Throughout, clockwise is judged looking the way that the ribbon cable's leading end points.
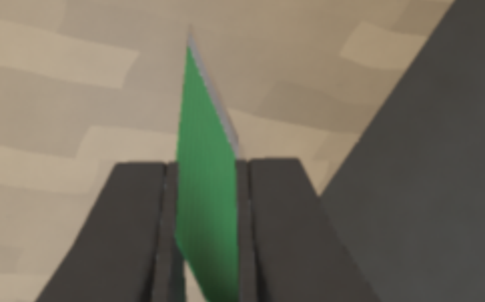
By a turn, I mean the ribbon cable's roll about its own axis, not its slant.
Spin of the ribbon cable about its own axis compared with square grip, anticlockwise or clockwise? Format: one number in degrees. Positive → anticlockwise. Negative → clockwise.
19.6

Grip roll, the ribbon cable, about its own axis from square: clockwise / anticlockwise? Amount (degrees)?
anticlockwise, 19.6°
